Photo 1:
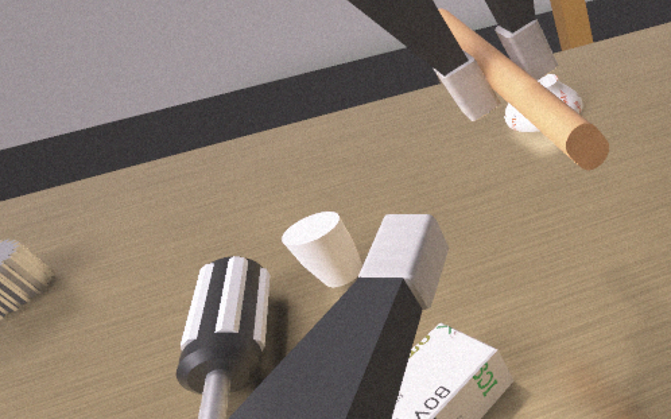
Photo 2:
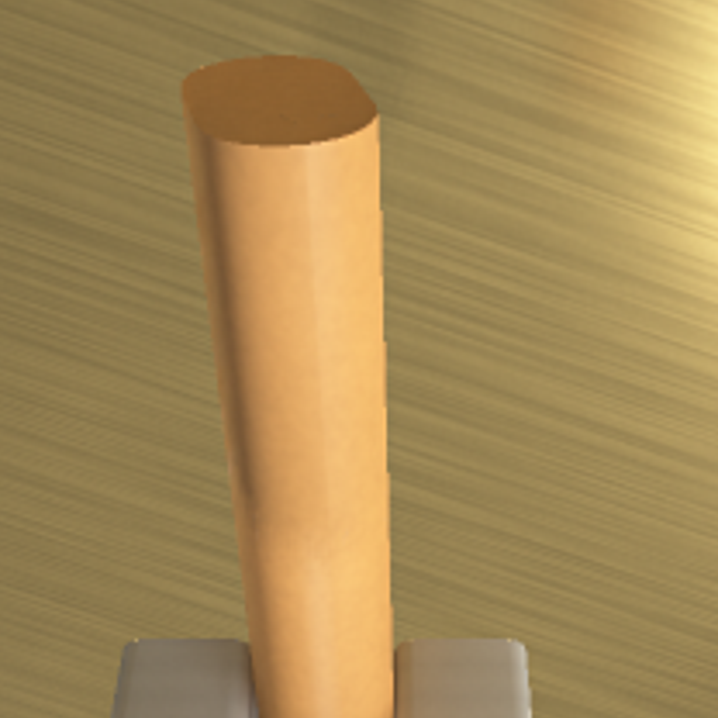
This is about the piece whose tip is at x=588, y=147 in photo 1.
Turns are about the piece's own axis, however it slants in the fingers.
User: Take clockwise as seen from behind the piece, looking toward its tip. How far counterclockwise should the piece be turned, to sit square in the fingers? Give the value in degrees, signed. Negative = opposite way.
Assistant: 15
